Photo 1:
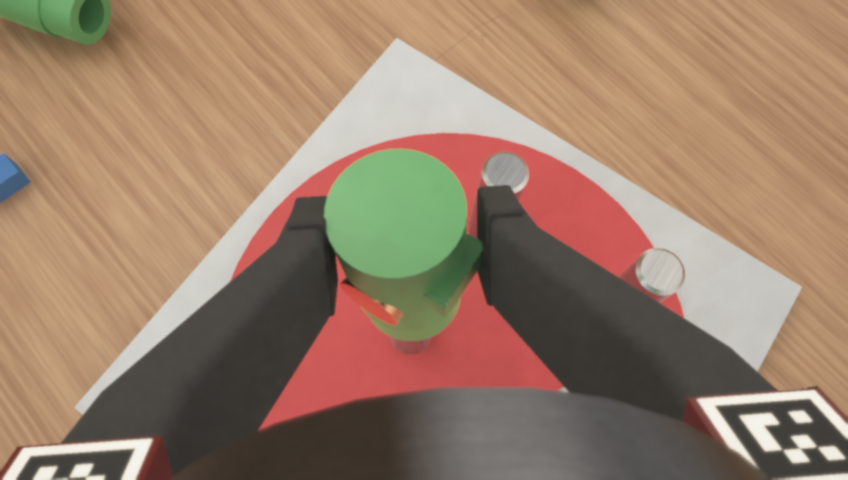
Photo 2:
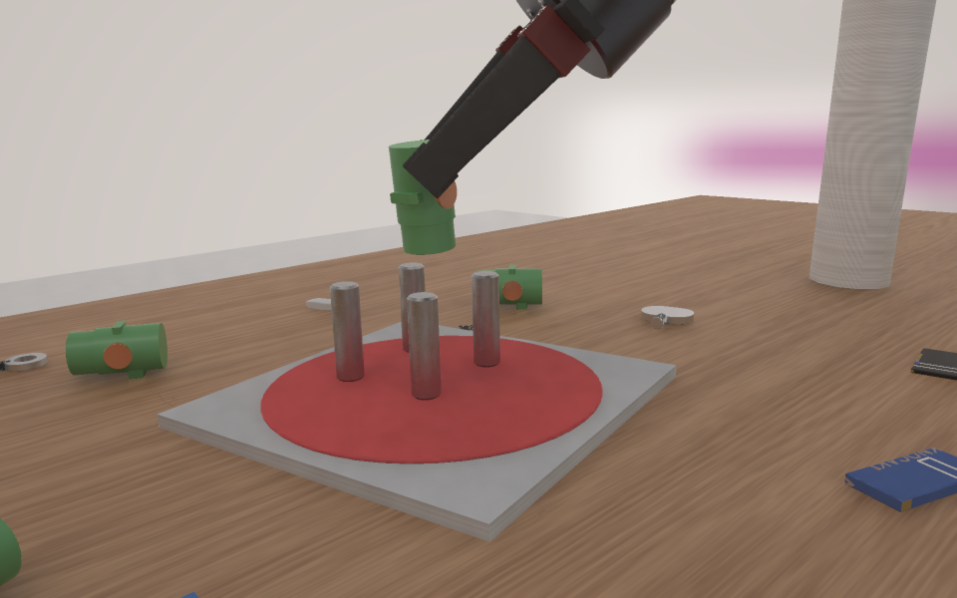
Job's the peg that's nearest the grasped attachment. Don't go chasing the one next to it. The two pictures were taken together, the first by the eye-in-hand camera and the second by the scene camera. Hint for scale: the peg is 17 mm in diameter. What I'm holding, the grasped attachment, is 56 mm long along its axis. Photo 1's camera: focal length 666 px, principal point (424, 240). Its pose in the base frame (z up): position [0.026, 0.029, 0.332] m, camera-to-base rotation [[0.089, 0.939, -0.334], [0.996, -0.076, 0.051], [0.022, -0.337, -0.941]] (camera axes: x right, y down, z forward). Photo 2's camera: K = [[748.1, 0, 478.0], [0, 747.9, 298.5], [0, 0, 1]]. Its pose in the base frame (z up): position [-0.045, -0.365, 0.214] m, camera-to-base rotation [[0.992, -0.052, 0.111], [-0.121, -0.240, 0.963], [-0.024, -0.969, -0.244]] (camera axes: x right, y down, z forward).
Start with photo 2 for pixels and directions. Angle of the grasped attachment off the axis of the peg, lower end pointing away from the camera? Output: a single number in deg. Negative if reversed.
4.0
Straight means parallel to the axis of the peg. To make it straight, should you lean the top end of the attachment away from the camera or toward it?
away
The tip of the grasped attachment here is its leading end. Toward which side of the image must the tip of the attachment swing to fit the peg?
Left
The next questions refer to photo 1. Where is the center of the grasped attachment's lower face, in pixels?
(412, 293)
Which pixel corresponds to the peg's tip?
(411, 299)
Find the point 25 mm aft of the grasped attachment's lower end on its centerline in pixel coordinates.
(405, 262)
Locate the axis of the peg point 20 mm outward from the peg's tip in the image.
(411, 282)
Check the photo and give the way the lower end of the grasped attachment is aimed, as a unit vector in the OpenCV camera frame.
[0.05, 0.40, 0.92]
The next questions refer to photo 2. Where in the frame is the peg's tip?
(422, 295)
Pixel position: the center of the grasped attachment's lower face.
(429, 248)
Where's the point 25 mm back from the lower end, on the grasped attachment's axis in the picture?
(424, 202)
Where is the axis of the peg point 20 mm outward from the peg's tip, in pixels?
(420, 259)
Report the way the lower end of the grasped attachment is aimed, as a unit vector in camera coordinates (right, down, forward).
[0.09, 0.95, 0.31]
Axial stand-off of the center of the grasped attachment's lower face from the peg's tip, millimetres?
26.1 mm
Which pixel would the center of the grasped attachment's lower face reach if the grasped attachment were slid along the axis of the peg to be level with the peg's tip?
(431, 294)
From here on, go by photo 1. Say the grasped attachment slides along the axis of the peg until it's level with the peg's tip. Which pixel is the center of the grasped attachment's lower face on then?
(411, 314)
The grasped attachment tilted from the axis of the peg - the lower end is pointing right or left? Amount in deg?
4.1° right
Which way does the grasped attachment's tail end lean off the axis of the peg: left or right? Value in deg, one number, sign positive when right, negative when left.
-4.1
